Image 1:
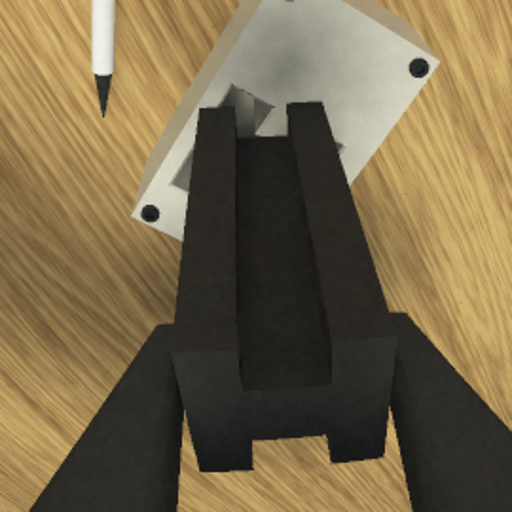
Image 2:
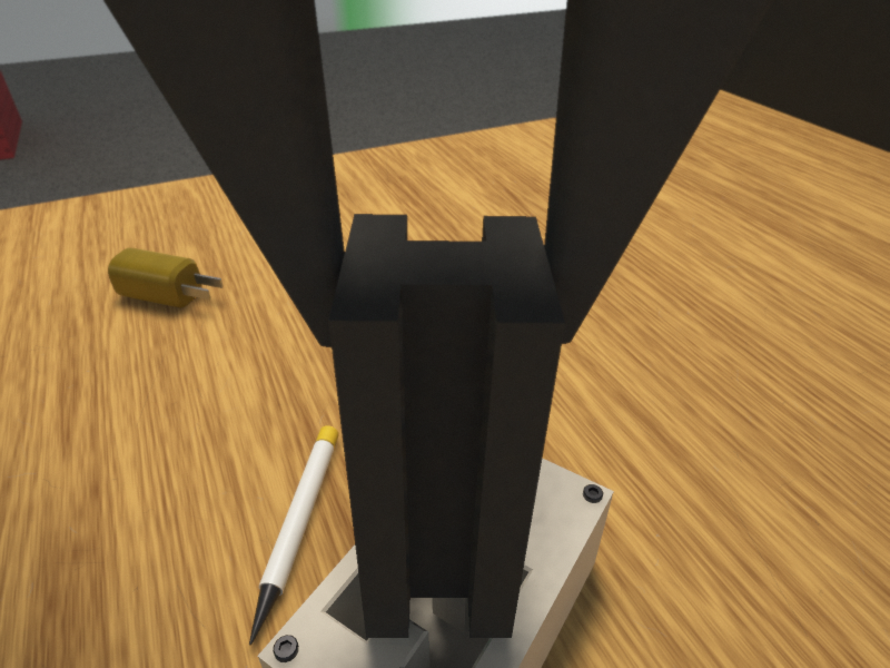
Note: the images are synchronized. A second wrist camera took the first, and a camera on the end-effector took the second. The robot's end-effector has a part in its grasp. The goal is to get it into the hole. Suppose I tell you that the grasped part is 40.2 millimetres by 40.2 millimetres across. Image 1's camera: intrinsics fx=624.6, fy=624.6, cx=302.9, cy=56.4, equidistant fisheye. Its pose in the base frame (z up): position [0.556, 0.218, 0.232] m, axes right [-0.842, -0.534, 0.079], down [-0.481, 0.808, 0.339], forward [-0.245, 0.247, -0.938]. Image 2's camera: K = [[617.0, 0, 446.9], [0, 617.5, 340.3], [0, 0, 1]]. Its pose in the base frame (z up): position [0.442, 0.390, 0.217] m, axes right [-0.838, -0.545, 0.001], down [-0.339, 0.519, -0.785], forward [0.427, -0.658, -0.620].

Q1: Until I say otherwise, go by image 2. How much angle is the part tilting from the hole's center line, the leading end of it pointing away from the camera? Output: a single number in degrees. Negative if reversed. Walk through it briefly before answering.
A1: If it were straight, the part would be seen about 31° from end-on
It's seen about 32° from end-on
Its rear end leans 32 - 31 = 1° farther from the camera, so its leading end points closer to the camera
So: -1
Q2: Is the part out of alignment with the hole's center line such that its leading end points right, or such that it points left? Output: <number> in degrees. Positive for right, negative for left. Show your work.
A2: Leading end at [439, 571]
50 mm back along its center line: [441, 460]
If it were straight, that would be at [437, 461]
The difference has a component of 4.0 px right
At about 3.97 px/mm, that's 4.0 / 3.97 = 1.0 mm
Its rear end leans asin(1.0 / 50) = 1° that way, so its leading end points left
So: -1
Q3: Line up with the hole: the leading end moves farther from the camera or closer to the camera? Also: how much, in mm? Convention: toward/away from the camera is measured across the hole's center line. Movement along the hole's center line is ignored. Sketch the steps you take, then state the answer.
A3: Image 2: leading end at [439, 571], hole at [429, 589]
Image 1: leading end at [263, 158], hole at [256, 167]
Let g be the gap along the axis, d the offset away from image 2's camera, and s the offset to the right in image 2
s ≈ 2.9 mm
In image 2 it looks 4.9 mm out along the axis: 0.5 g + 0.87 d - 0.01 s = 4.9
In image 1 it looks -2.8 mm out along the axis: 0.5 g - 0.87 d - 0.05 s = -2.8
Solving: g = 2.3 mm, d = 4.4 mm
So: 4.4 mm closer
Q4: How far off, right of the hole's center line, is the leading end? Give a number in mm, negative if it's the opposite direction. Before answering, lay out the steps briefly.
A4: Leading end at [439, 571], hole at [429, 589]
Gap along the axis ≈ 2.3 mm
Pushed straight in, it lands at [439, 576]
Its miss has a component of 9.5 px right
Scale that way ≈ 3.32 px/mm
Offset = 9.5 / 3.32 = 2.9 mm
So: 2.9
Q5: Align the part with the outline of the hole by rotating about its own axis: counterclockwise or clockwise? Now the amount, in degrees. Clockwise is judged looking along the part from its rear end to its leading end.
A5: 34° clockwise
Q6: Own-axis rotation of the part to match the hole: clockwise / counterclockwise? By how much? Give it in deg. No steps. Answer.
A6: 34° clockwise
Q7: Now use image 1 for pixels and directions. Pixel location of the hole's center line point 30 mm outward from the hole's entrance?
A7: [257, 216]
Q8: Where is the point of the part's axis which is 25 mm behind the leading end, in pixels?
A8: [267, 197]
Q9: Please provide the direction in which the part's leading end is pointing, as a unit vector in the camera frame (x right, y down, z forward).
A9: [-0.10, -0.33, 0.94]
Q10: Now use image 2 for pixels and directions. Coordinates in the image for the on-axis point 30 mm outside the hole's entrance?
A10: [428, 530]
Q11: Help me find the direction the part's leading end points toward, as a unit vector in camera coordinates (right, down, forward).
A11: [-0.02, 0.79, 0.61]
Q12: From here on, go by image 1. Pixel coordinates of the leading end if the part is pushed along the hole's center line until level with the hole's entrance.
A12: [263, 155]
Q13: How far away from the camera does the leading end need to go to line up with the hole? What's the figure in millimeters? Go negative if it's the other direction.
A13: 4.5
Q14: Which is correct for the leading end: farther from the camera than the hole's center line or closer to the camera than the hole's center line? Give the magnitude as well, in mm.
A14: 4.5 mm closer
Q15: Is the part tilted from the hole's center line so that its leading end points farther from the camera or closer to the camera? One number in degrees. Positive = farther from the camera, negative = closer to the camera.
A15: 1
